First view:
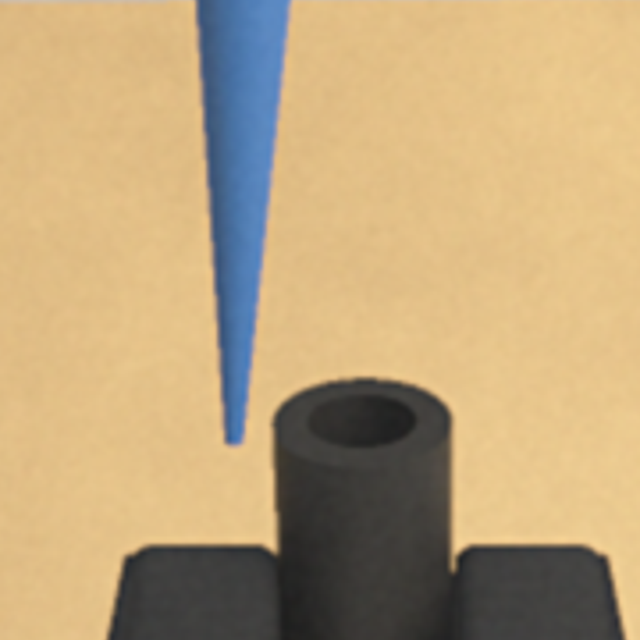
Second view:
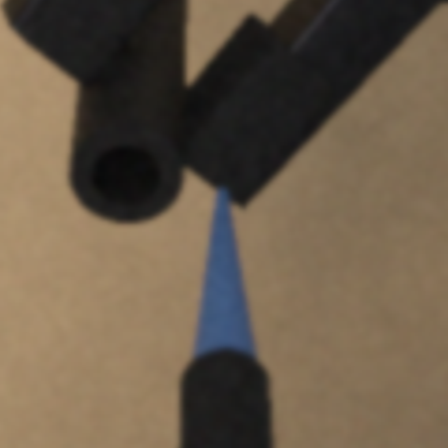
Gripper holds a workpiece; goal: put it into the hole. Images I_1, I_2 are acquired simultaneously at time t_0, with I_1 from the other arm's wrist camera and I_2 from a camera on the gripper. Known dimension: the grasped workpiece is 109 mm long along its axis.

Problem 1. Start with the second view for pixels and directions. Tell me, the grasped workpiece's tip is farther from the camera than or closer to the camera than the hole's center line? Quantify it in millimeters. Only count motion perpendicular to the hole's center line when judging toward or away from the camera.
0.7 mm farther
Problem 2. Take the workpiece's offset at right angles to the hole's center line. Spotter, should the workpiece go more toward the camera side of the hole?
Yes
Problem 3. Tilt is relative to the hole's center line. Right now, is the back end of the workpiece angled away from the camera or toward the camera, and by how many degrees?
Toward the camera, 6 degrees
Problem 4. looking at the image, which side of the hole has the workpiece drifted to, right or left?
right
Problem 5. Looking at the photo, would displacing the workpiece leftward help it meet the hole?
Yes
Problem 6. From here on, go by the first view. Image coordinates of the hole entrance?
x=362, y=420
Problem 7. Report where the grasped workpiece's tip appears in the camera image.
x=233, y=441
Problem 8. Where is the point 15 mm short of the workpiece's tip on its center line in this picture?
x=238, y=239
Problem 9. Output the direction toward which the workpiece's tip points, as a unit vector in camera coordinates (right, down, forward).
[-0.05, 0.89, 0.45]
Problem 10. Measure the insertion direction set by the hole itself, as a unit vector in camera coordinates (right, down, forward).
[0.02, 0.92, 0.38]
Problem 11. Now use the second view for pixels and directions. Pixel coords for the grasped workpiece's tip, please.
x=221, y=193
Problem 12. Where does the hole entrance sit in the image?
x=126, y=175
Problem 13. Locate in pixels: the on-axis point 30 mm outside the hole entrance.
x=115, y=342
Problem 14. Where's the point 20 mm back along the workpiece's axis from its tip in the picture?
x=223, y=285
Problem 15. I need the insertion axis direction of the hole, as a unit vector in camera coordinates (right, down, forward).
[0.01, -0.61, 0.79]
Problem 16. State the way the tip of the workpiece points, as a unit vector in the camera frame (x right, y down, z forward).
[0.01, -0.53, 0.85]
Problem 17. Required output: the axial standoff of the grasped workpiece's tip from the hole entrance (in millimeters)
2.0
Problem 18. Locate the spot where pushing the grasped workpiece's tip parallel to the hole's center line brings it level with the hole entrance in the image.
x=221, y=183
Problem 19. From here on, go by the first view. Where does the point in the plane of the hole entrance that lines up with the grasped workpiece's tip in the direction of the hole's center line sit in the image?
x=235, y=468
